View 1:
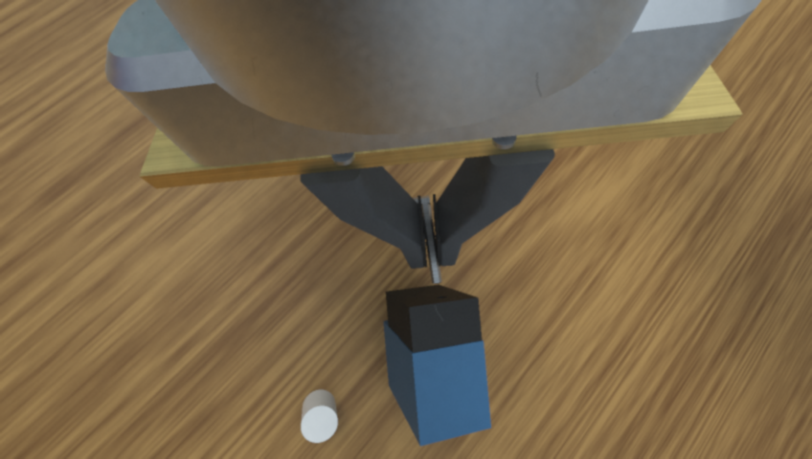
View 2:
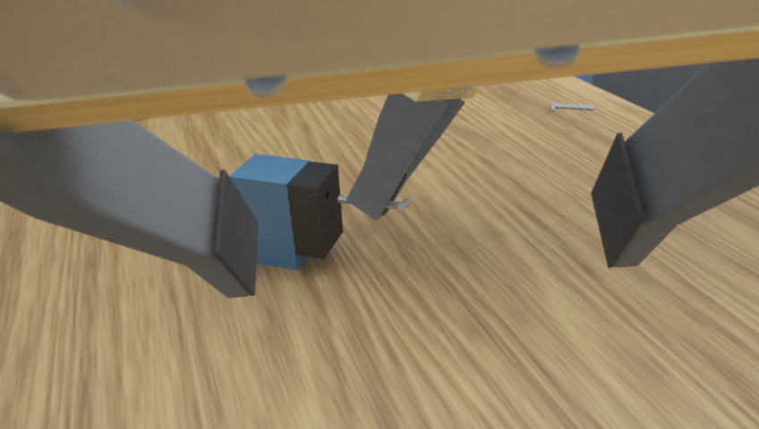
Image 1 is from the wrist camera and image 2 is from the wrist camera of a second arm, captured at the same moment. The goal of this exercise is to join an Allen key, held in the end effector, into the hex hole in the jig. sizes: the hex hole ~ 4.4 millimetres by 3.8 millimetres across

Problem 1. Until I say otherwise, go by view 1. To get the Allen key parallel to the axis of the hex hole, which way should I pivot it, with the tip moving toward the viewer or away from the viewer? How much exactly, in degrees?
1° toward
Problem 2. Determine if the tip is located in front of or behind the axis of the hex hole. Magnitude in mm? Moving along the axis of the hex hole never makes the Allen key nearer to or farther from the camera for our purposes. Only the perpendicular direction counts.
2 mm behind
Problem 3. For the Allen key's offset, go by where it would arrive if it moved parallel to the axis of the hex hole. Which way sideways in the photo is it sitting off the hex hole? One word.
left
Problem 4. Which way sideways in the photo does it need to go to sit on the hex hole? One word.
right
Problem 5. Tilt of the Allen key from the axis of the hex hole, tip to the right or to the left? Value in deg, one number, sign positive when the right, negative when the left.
3
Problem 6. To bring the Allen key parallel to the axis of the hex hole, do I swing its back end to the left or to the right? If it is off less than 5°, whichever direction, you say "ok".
ok
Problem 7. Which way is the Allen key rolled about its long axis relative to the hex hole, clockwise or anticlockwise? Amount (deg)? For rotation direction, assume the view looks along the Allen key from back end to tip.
Hard to tell from this view: probably between 36° clockwise and 5° clockwise. A closer look or another angle would help.
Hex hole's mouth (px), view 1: (441, 297)
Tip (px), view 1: (436, 282)
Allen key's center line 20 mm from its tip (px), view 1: (429, 234)
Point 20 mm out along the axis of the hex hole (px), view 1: (437, 248)
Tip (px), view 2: (338, 199)
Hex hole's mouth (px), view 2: (327, 195)
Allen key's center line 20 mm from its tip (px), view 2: (375, 203)
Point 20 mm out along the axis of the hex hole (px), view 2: (363, 200)
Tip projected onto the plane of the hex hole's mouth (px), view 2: (328, 197)
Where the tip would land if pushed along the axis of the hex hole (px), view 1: (438, 296)
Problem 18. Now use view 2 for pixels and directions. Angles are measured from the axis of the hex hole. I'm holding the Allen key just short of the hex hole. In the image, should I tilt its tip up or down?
Up
